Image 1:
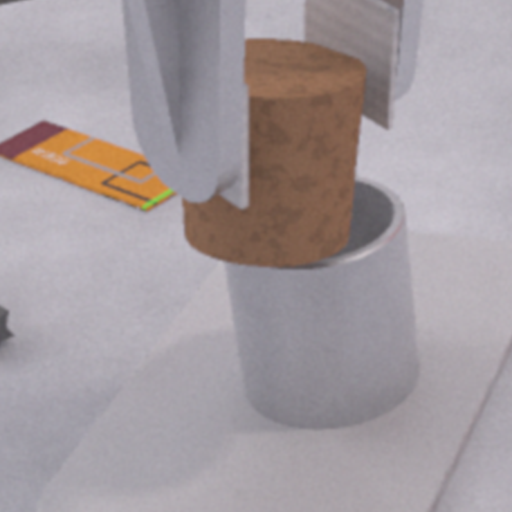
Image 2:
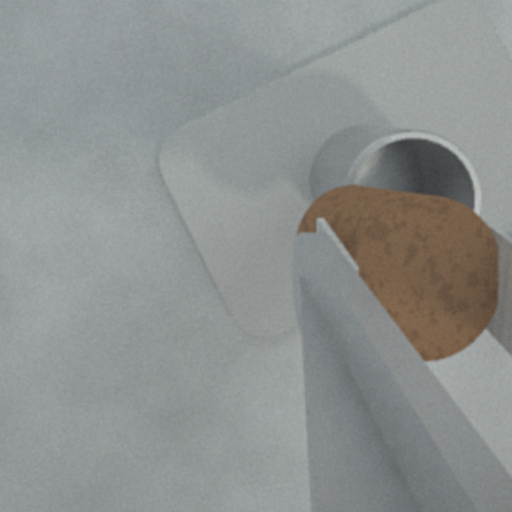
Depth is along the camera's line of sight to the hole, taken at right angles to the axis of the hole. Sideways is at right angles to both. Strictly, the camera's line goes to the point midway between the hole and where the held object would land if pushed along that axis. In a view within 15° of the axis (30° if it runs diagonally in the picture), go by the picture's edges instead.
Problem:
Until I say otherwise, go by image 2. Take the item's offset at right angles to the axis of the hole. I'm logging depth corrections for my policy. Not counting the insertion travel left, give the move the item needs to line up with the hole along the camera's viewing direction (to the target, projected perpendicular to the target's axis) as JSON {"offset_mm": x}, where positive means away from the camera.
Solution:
{"offset_mm": 10.7}
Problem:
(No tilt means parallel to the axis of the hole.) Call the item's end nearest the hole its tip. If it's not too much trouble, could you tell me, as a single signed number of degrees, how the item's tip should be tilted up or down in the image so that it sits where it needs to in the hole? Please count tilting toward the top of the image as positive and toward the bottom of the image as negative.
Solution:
+5°
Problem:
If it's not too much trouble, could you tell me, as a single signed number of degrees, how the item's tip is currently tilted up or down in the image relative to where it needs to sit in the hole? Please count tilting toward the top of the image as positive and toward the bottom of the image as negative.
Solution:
-5°
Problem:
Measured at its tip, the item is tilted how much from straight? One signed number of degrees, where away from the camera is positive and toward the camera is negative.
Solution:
-9°
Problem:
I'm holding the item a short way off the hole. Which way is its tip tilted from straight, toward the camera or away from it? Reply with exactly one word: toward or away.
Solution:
toward
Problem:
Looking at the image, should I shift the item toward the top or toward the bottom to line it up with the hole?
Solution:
Shift it toward the top of the image.
